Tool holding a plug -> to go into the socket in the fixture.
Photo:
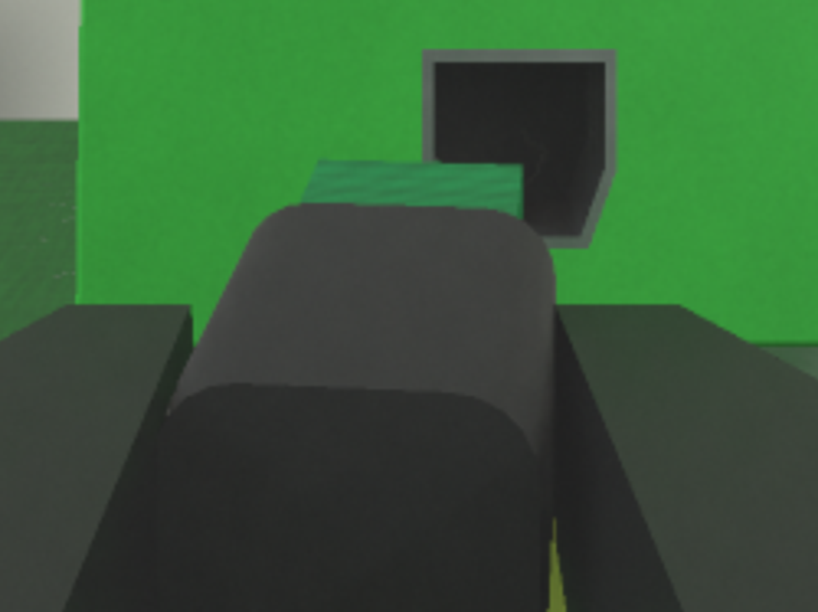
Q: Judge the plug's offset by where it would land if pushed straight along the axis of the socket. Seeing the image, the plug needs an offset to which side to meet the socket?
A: The right

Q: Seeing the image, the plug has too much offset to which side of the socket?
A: The left

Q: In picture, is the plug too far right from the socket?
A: No

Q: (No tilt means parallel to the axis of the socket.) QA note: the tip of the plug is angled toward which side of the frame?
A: Right

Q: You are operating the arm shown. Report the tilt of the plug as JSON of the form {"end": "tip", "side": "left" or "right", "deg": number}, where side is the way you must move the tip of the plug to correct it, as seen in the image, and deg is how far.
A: {"end": "tip", "side": "left", "deg": 6.6}

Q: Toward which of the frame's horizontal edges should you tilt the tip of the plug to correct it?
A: Toward the bottom edge

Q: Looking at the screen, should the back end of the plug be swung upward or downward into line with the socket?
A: upward

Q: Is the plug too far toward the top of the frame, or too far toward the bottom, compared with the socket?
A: Too far toward the bottom

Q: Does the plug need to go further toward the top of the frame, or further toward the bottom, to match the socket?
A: Further toward the top
